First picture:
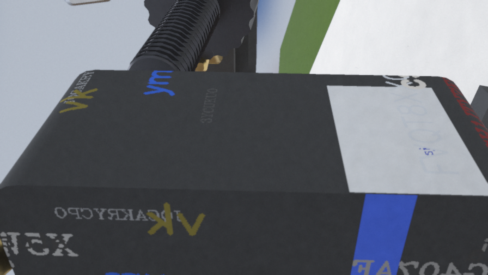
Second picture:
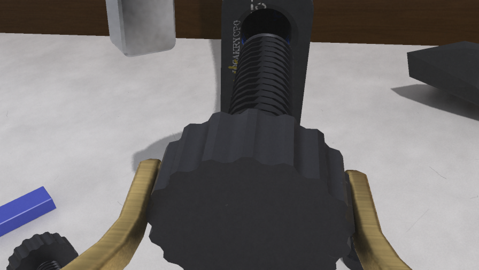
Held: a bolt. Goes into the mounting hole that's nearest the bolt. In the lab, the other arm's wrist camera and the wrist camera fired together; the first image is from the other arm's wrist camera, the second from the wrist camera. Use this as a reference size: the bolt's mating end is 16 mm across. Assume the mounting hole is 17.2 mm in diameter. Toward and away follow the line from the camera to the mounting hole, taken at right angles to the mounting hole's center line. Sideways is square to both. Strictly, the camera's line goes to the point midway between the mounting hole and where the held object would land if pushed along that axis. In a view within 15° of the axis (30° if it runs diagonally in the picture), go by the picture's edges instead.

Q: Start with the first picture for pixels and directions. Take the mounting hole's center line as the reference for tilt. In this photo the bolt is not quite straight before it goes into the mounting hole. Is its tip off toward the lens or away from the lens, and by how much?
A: Away from the lens, 5°
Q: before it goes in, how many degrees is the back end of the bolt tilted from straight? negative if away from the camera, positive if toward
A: +5°
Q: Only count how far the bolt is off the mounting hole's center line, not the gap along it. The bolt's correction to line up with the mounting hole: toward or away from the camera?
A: Toward
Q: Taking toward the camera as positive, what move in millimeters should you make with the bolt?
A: 1.1 mm
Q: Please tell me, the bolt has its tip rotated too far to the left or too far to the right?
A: Too far to the left.
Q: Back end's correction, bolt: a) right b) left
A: b
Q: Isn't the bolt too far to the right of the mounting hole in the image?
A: No
